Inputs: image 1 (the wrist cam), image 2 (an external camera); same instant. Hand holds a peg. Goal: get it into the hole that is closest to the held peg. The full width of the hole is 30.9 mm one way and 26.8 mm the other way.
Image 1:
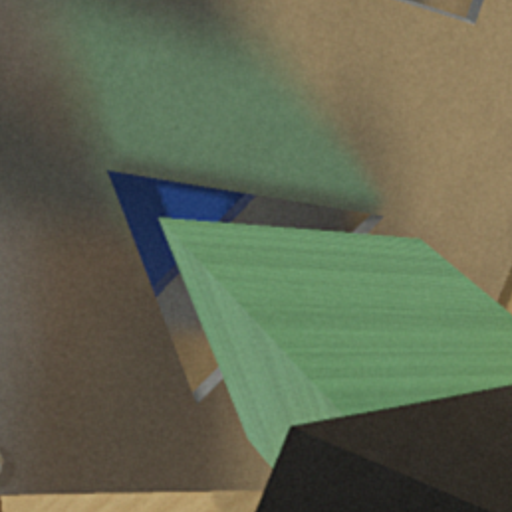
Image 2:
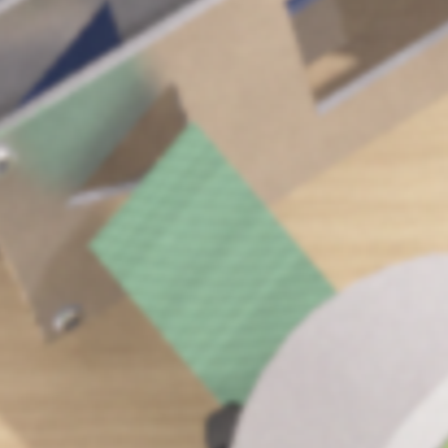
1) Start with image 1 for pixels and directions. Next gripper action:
Tilt the peg's rear end 5° left, pivoting on its tip. Move the peg 0.2 cm left and 0.3 cm to the near side. Then guide it straight in.
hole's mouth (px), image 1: (236, 268)
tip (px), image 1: (282, 303)
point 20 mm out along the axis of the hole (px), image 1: (306, 365)
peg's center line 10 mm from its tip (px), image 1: (326, 348)
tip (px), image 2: (169, 188)
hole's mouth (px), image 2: (148, 154)
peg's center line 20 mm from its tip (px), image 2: (235, 268)
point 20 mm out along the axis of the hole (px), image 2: (209, 231)
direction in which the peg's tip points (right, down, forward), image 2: [-0.63, -0.74, 0.23]
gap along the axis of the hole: 0.6 cm
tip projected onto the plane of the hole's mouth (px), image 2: (150, 164)
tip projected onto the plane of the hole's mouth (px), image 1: (261, 275)
